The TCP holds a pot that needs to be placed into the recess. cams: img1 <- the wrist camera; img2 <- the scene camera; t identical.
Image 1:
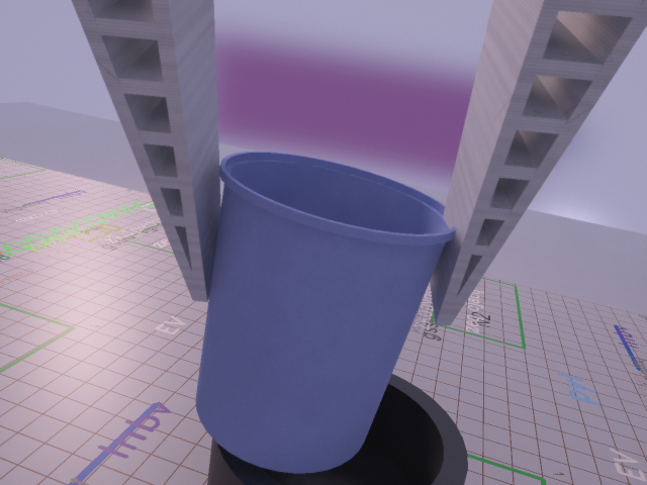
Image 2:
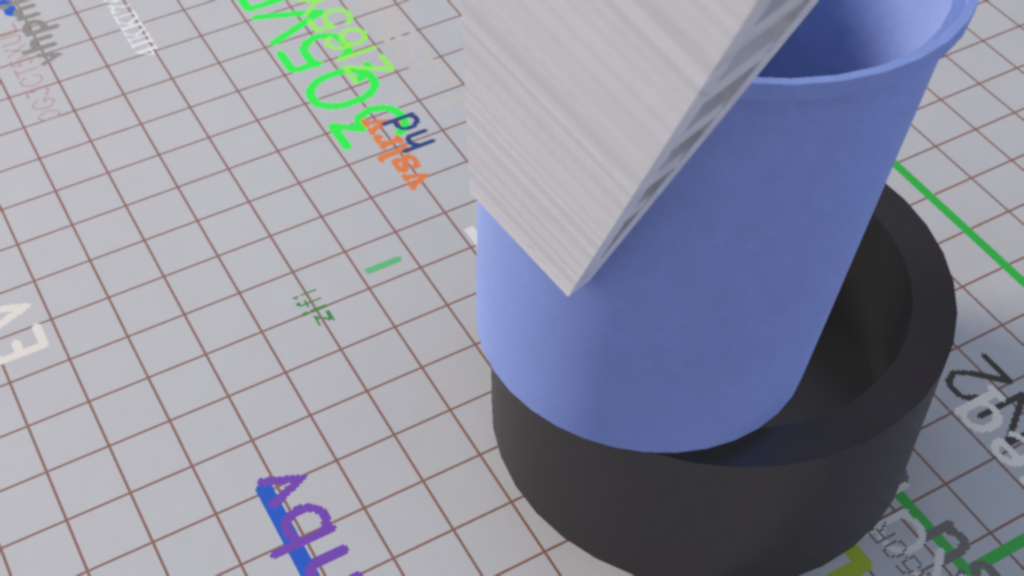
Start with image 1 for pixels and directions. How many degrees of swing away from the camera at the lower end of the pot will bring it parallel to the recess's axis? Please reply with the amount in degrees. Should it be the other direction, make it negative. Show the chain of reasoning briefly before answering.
If it were straight, the pot would be seen about 54° from end-on
It's seen about 53° from end-on
Its top leans 54 - 53 = 1° toward the camera, so its lower end points away from the camera
=> -1
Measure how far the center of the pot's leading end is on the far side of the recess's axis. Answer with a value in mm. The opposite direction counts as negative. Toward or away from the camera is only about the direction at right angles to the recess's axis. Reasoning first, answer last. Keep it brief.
Image 1: lower end at (283, 406), recess at (341, 424)
Image 2: lower end at (641, 320), recess at (721, 275)
Let g be the gap along the axis, d the offset away from image 1's camera, and s the offset to the right in image 1
s ≈ -16.8 mm
In image 1 it looks 1.2 mm out along the axis: 0.8 g + 0.6 d + 0.04 s = 1.2
In image 2 it looks -10.0 mm across the axis (right is positive): -0.81 d + 0.59 s = -10.0
Solving: g = 2.3 mm, d = 0.1 mm
=> 0.1
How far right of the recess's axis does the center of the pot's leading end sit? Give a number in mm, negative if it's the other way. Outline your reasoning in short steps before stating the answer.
Lower end at (283, 406), recess at (341, 424)
Gap along the axis ≈ 2.2 mm
Pushed straight in, it lands at (282, 412)
Its miss has a component of 60.5 px left
Scale that way ≈ 3.61 px/mm
Offset = 60.5 / 3.61 = 16.8 mm
=> -16.8
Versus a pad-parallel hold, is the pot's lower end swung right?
no
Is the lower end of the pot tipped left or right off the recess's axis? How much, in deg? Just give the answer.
5° left
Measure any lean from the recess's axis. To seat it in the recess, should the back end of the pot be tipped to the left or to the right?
left
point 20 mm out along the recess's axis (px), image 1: (354, 362)
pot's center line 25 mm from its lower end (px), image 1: (303, 328)
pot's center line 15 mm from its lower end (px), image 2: (657, 245)
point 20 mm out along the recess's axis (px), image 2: (737, 178)
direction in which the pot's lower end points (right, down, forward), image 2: [-0.08, 0.70, 0.71]
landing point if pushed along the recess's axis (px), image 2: (640, 330)
